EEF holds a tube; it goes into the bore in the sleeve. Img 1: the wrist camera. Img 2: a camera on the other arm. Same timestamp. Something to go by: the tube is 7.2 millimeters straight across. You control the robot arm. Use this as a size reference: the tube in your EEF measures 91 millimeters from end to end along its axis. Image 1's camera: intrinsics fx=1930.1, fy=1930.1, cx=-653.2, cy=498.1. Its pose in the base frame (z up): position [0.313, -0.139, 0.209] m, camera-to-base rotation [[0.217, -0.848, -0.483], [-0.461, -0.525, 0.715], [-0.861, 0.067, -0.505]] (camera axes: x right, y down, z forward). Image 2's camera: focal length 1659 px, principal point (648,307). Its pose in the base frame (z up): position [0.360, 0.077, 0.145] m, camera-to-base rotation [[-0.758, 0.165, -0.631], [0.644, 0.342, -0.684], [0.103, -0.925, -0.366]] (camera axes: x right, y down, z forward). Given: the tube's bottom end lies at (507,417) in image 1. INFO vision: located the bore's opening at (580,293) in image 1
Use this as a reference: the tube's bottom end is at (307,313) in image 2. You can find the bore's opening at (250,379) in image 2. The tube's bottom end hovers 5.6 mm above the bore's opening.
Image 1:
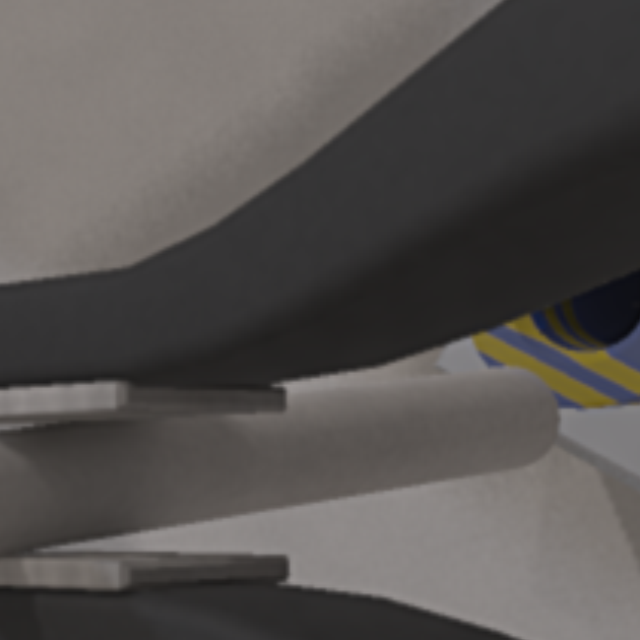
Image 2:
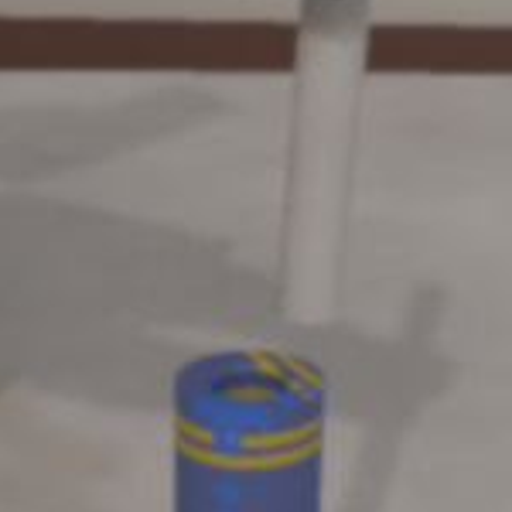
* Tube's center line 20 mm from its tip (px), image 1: (324,444)
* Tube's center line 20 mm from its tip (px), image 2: (323,144)
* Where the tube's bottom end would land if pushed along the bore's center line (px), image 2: (306,357)

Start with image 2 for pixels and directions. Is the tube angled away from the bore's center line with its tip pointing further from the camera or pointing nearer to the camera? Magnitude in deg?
0.9° nearer

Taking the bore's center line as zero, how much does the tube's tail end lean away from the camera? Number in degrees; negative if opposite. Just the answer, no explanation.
0.9

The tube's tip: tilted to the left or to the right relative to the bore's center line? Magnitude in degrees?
3.2° left

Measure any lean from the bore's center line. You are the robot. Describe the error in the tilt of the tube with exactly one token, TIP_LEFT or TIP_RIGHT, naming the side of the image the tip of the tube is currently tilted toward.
TIP_LEFT
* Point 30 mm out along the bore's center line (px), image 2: (255,118)
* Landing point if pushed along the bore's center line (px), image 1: (550,414)

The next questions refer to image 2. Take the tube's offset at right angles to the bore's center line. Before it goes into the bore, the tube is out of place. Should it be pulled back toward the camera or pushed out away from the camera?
Pulled back

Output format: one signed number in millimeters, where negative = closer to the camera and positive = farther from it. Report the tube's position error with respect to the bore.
6.2
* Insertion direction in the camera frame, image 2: [-0.10, 0.93, 0.37]
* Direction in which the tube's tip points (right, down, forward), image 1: [0.88, -0.11, 0.47]
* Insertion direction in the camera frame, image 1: [0.86, -0.07, 0.50]

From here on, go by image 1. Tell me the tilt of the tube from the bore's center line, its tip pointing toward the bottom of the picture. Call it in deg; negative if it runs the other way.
-2.4
